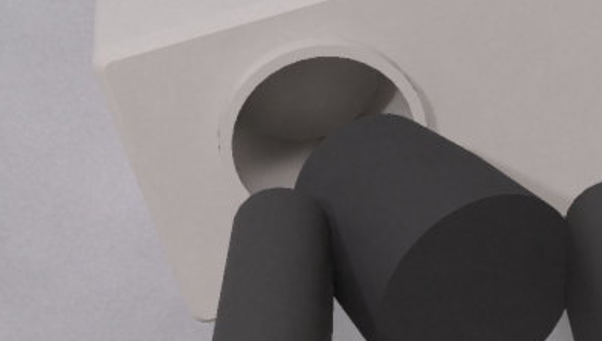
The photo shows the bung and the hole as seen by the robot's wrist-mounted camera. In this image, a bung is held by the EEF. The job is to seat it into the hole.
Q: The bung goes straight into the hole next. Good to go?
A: No. Swing the bung's tail end 16.8° left and 6.0° toward the camera, pivoting on its leading end. Shift the bung 3.4 mm left and 1.8 mm toward the camera. Then push it straight in.
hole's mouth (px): [324, 143]
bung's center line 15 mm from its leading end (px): [427, 248]
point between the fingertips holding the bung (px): [447, 255]
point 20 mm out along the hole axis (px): [347, 218]
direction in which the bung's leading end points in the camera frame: [-0.47, -0.50, 0.73]
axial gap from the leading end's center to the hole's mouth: 12.3 mm
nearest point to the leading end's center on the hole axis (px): [338, 187]
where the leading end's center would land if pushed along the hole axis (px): [353, 147]
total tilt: 17.8°
